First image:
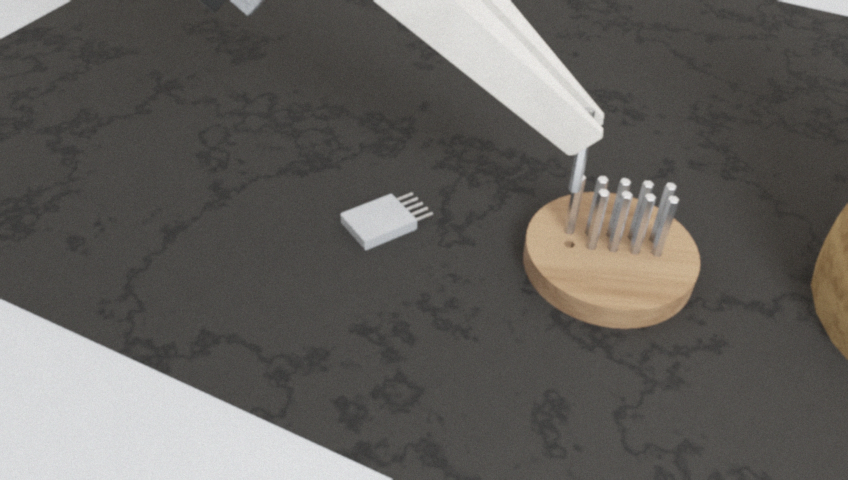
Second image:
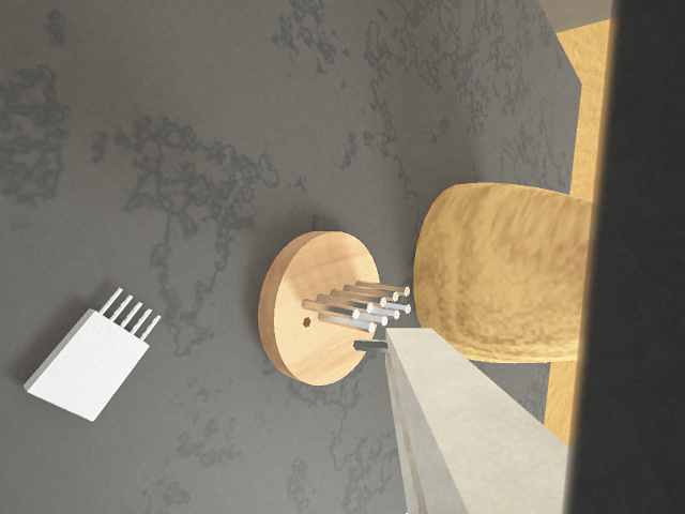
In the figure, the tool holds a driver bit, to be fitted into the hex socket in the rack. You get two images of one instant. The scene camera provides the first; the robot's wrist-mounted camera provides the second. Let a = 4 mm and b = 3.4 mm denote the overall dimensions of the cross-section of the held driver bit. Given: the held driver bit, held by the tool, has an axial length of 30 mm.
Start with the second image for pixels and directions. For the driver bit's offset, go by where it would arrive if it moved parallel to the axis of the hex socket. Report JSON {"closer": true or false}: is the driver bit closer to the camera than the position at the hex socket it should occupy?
{"closer": true}

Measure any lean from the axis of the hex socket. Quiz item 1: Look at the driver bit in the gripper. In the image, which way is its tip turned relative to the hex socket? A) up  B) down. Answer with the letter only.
B

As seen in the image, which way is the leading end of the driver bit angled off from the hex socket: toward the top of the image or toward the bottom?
bottom

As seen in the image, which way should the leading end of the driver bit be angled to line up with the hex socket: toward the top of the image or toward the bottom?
top

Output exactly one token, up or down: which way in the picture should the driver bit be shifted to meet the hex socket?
up

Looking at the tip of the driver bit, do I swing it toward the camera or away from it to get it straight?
Toward

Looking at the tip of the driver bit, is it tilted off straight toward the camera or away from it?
Away

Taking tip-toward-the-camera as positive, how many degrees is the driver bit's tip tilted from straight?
-4 degrees
